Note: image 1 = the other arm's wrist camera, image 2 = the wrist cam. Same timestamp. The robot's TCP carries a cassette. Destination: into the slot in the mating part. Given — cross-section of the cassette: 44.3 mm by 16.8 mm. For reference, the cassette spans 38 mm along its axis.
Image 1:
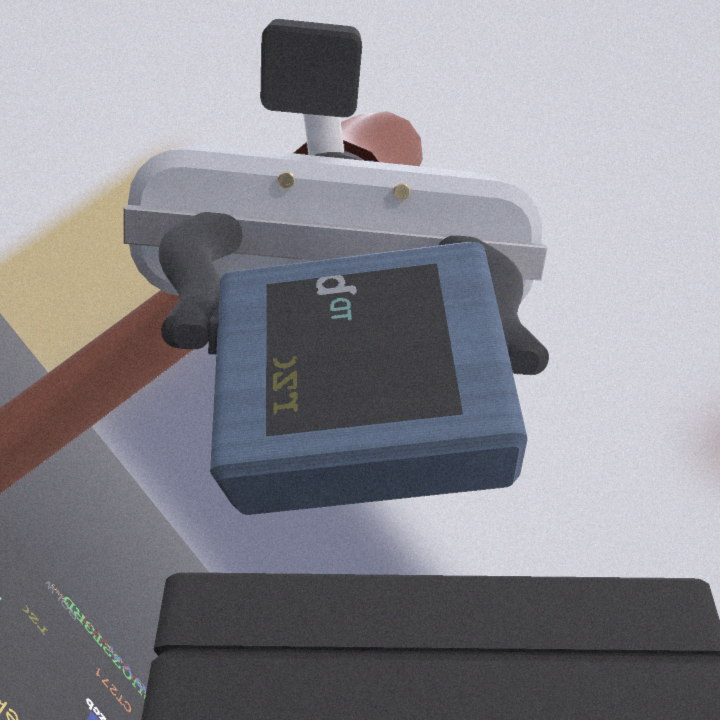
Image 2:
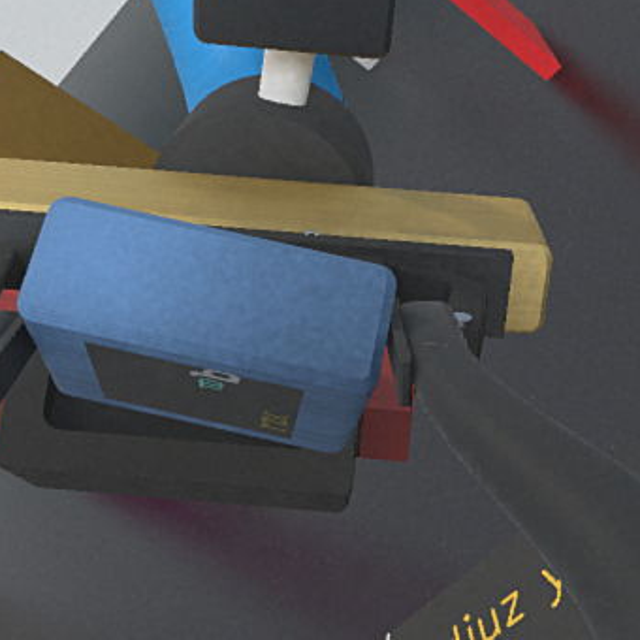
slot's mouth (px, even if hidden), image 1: (426,619)
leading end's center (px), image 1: (372,483)
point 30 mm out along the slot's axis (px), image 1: (416,417)
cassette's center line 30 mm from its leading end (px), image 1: (358,318)
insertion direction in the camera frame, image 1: [-0.01, 0.80, -0.60]
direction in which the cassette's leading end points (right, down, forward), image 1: [0.07, 0.83, -0.55]
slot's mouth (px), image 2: (183,385)
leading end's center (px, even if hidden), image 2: (211,372)
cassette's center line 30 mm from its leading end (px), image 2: (210,308)
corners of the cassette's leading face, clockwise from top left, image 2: (91,300), (353,358), (336,446), (64,386)
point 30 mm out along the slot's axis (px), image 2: (160,341)
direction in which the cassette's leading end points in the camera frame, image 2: [-0.09, 0.42, 0.90]
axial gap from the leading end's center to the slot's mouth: 19.7 mm
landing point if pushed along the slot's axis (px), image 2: (221,398)
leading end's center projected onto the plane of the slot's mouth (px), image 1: (372,622)

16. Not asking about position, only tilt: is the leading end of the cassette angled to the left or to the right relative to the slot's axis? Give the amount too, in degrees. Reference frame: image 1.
right, 4.2°

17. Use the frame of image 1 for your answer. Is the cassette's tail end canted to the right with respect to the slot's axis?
no

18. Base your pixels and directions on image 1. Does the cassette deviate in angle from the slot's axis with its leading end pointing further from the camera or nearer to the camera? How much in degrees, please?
further, 3.4°

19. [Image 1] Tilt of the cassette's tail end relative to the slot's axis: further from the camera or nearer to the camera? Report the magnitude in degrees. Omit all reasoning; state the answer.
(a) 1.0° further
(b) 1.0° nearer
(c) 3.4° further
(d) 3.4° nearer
d

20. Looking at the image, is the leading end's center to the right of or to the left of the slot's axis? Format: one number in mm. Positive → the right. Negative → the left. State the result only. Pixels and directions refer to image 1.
-6.8

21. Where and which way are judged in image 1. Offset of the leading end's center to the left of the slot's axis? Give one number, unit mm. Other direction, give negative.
+6.8

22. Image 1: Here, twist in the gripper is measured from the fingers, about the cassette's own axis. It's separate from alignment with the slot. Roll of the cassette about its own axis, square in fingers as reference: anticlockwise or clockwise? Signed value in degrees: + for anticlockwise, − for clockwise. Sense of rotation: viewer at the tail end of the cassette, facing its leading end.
-12.8

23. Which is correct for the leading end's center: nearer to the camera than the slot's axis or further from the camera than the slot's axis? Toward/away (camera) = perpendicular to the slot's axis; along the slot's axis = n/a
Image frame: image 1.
further

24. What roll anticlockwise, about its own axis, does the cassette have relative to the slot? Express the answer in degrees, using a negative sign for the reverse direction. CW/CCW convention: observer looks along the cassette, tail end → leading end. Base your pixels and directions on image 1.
-6.9

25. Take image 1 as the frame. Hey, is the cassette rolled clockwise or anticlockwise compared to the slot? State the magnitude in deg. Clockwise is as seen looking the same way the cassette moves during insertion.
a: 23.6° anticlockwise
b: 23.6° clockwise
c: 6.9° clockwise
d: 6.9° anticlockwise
c

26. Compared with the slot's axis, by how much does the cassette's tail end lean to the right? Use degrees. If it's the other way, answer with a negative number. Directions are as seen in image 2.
+4.6

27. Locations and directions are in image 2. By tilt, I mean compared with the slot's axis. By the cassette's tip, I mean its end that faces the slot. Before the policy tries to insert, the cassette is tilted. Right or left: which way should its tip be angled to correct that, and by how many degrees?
Right, 4.6 degrees

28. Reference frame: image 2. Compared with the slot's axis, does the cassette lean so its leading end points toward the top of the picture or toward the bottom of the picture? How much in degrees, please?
down, 2.7°

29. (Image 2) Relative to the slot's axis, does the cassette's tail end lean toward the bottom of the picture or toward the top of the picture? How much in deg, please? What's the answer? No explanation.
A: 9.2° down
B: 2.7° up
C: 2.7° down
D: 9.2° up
B

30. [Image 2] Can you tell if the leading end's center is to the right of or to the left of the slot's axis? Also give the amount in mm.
right, 6.6 mm
